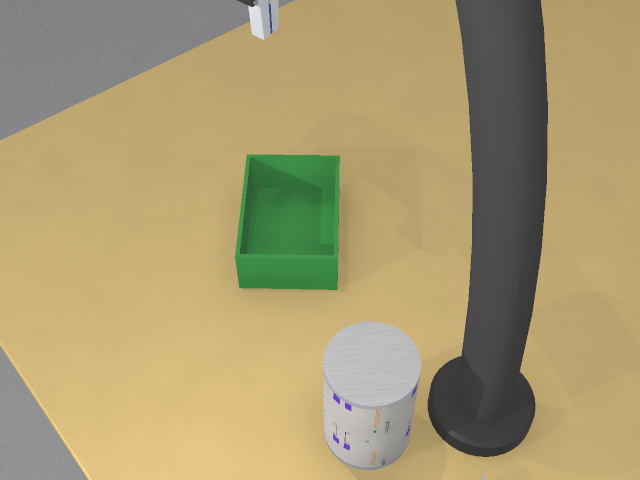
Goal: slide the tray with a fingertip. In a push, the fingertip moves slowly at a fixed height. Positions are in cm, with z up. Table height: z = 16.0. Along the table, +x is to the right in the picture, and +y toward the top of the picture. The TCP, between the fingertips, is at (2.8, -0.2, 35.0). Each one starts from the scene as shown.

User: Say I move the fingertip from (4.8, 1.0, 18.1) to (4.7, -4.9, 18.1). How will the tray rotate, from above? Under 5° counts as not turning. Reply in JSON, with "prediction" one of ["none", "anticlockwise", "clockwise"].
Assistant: {"prediction": "none"}

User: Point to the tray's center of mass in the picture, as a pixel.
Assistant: (291, 224)

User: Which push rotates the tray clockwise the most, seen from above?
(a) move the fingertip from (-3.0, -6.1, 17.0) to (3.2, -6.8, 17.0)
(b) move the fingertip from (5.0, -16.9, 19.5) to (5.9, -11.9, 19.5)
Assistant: (a)

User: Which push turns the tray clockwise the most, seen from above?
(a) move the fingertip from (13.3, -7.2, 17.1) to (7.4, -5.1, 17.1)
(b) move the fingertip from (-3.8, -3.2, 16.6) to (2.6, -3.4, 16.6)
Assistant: (b)
